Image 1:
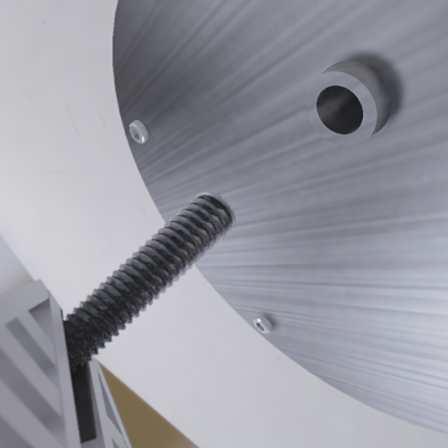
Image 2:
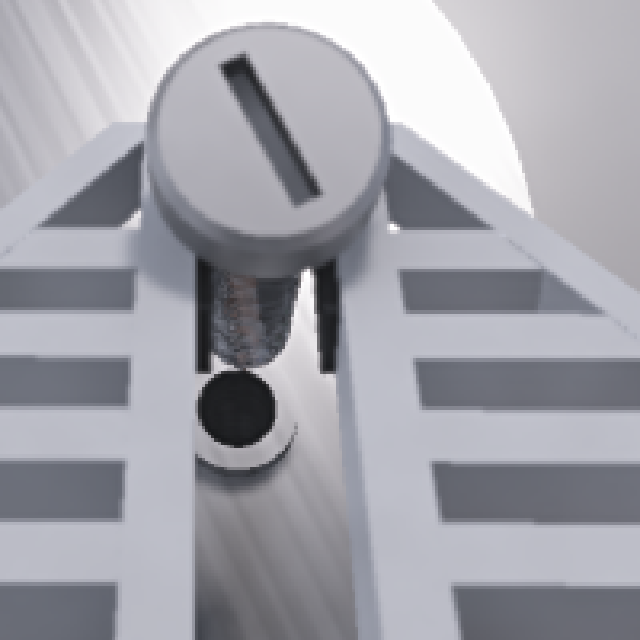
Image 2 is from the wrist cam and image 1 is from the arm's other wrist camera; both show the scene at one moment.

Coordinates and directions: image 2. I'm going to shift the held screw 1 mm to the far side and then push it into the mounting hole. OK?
Not yet. Swing the held screw's back end 8 degrees to the far side, pivoting on its leading end. Then make that move, and slide it straight in.
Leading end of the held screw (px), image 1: (216, 210)
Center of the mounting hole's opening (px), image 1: (338, 110)
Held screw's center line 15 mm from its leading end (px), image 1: (125, 294)
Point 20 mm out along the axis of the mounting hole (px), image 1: (204, 212)
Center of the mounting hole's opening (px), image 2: (237, 407)
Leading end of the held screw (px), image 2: (246, 327)
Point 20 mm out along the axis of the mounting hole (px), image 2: (246, 307)
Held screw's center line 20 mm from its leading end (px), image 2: (256, 238)
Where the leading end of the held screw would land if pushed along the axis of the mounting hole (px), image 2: (237, 421)
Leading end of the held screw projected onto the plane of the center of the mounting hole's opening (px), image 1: (346, 111)
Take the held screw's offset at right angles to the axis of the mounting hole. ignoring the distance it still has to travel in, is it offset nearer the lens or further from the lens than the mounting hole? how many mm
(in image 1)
nearer the lens, 1 mm
